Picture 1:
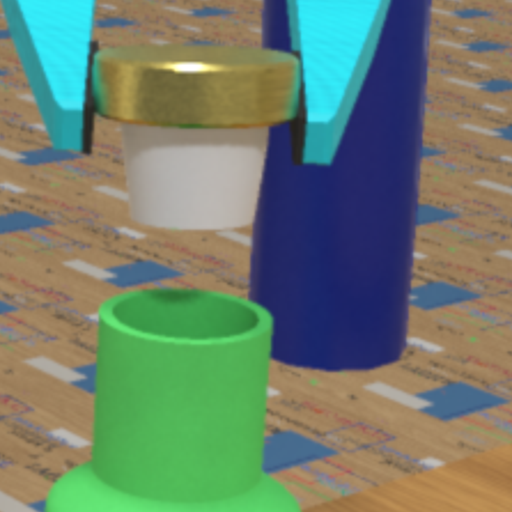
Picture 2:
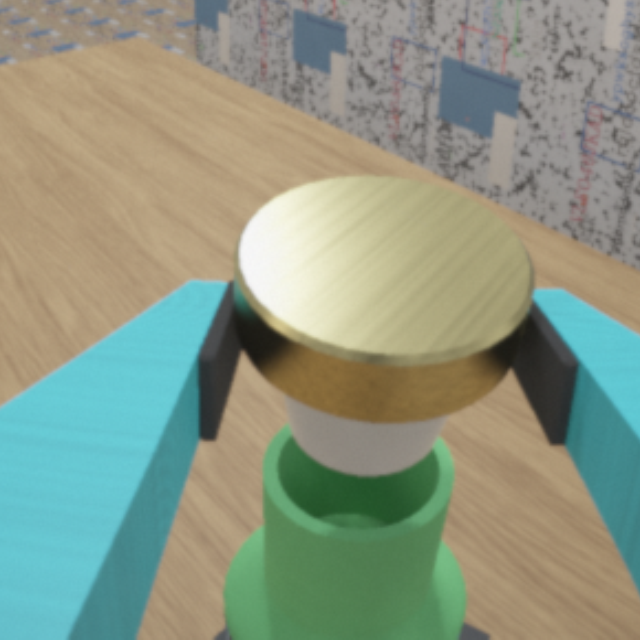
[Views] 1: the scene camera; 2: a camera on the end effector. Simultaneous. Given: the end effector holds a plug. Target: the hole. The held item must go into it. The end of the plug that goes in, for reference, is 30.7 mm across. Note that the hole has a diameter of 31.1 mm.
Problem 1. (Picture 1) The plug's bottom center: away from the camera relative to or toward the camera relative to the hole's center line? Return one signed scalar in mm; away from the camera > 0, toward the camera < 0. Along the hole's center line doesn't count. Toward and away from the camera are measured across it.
5.9
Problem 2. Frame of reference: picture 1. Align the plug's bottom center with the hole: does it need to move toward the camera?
yes
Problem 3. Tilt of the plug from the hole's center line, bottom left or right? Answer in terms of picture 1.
right
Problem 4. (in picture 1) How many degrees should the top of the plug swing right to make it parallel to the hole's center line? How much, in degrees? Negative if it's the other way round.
2
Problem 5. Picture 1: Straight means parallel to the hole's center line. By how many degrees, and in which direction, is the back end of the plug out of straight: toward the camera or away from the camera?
5°, away from the camera
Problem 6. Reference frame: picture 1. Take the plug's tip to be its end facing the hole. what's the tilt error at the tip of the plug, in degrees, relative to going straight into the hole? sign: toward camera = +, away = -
+5°
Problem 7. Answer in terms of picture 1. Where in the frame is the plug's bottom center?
(191, 218)
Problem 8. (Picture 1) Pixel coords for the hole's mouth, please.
(185, 314)
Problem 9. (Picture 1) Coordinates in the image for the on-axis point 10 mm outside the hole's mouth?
(188, 269)
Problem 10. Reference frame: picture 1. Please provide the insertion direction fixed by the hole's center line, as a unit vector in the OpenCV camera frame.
[-0.05, 0.96, 0.26]
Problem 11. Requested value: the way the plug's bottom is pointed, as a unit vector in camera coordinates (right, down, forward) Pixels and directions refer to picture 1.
[-0.02, 0.99, 0.17]
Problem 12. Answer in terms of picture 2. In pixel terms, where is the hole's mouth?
(358, 466)
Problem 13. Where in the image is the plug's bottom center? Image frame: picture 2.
(364, 414)
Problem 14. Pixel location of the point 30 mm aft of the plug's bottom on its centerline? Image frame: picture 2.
(383, 278)
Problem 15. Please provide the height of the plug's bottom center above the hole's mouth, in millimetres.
19.6 mm
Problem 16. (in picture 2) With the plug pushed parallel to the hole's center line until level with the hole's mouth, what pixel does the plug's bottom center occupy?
(357, 489)
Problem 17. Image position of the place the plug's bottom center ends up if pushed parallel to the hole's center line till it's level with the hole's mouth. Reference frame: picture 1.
(186, 306)
